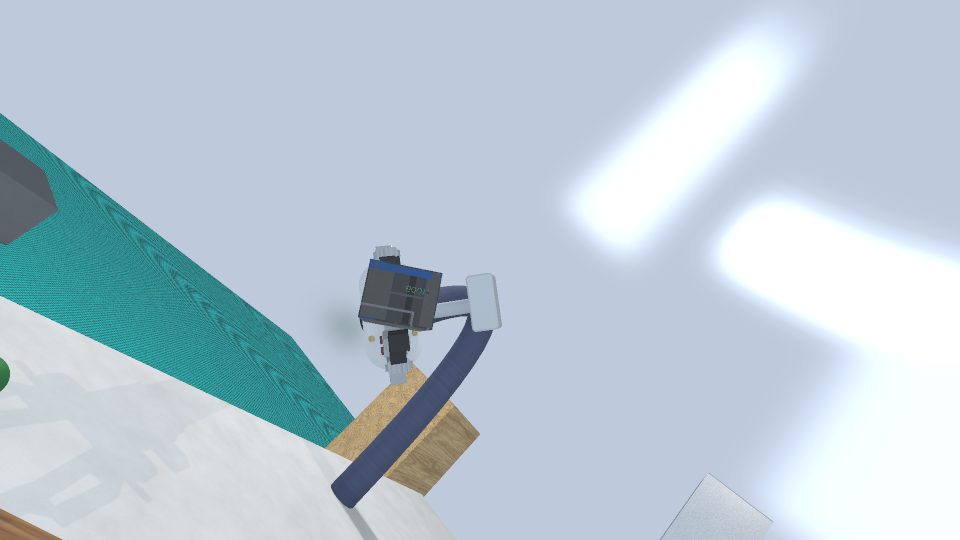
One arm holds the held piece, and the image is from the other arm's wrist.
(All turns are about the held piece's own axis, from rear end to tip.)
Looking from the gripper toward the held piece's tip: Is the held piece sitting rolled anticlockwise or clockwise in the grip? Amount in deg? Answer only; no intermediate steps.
Anticlockwise, 18°

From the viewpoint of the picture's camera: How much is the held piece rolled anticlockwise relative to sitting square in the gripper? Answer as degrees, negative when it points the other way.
-18

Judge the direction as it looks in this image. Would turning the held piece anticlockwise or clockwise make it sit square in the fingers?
Anticlockwise

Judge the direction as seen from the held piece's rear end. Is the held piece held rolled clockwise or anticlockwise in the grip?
Anticlockwise
